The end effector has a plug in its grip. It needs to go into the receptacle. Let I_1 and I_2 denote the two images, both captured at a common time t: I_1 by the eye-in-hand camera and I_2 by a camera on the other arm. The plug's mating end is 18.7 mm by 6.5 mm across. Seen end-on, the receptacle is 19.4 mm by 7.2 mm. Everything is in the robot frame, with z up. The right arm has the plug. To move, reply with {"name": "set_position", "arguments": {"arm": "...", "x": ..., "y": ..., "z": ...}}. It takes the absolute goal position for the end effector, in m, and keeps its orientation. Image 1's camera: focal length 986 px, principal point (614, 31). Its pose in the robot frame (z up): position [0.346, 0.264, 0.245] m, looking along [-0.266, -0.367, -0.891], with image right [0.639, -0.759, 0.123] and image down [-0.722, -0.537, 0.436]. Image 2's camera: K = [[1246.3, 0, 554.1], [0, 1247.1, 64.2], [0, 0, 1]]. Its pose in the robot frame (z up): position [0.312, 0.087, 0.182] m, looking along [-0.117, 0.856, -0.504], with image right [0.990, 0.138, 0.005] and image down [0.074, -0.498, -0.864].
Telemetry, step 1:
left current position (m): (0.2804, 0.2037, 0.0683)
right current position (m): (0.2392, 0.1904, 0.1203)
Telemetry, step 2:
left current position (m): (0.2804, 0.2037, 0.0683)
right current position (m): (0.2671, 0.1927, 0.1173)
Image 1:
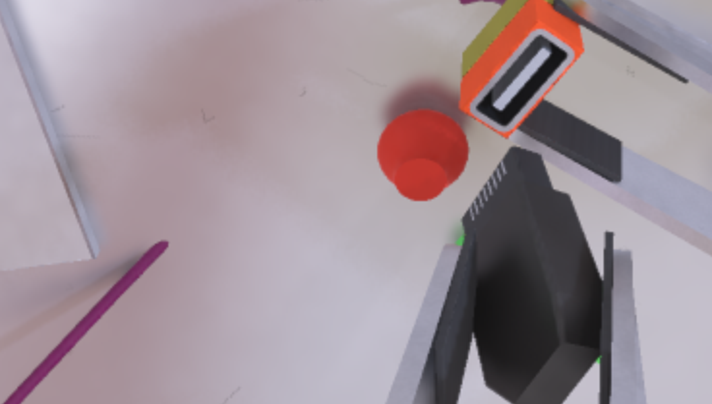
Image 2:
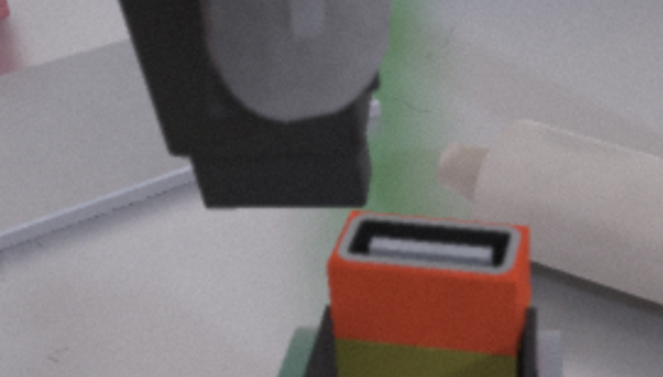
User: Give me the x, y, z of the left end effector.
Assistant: (0.2804, 0.2037, 0.0683)

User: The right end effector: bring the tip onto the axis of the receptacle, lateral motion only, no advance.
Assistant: {"name": "set_position", "arguments": {"arm": "right", "x": 0.2818, "y": 0.1989, "z": 0.1172}}
